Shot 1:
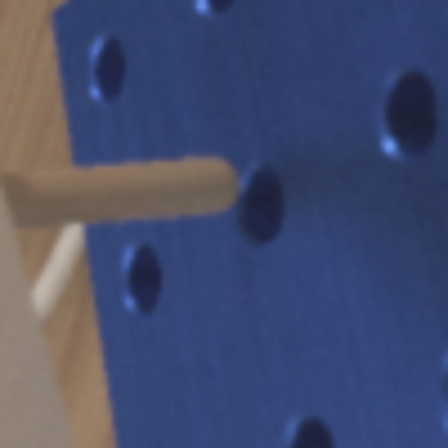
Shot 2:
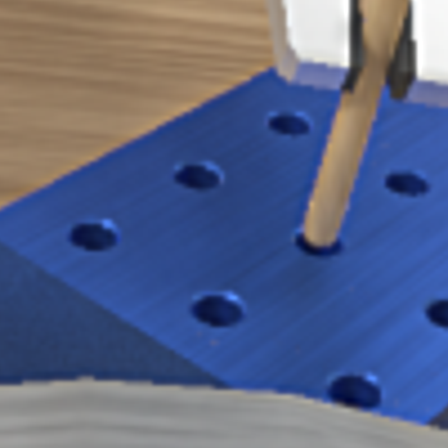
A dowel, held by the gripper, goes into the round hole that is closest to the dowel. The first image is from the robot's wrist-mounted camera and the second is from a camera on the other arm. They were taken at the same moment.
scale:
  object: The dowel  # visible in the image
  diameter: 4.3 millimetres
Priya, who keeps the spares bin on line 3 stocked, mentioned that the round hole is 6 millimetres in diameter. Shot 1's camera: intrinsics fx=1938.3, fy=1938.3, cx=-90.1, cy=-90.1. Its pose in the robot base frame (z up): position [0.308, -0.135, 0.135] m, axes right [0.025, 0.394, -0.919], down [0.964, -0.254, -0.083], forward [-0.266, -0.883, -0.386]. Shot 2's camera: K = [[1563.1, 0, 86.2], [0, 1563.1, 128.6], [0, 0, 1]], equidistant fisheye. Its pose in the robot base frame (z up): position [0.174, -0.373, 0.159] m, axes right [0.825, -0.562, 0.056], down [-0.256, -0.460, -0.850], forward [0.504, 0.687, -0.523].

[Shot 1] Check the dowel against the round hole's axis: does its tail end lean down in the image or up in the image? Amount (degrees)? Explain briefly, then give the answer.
Tip at (235, 183)
10 mm back along its center line: (122, 192)
If it were straight, that would be at (125, 179)
The difference has a component of 12.9 px down in the image
At about 13.05 px/mm, that's 12.9 / 13.05 = 1.0 mm
Its tail end leans asin(1.0 / 10) = 6° that way, so its tip points up in the image
So: 6° down

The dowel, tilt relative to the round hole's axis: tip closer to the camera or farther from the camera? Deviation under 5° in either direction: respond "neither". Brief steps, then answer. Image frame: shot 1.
Tip at (235, 183)
10 mm back along its center line: (122, 192)
If it were straight, that would be at (125, 179)
The difference has a component of 3.5 px farther from the camera
At about 6.39 px/mm, that's 3.5 / 6.39 = 0.5 mm
Its tail end leans asin(0.5 / 10) = 3° that way, so its tip points closer to the camera
So: neither

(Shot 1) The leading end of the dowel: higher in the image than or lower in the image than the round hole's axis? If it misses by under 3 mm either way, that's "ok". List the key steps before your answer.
Tip at (235, 183), round hole at (259, 204)
Gap along the axis ≈ 1.3 mm
Pushed straight in, it lands at (249, 184)
Its miss has a component of 20.4 px up in the image
Scale that way ≈ 12.77 px/mm
Offset = 20.4 / 12.77 = 1.6 mm
So: ok
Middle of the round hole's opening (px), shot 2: (319, 240)
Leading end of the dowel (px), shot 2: (316, 242)
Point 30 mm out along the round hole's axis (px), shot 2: (354, 24)
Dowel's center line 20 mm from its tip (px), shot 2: (359, 102)
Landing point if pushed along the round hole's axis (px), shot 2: (315, 250)
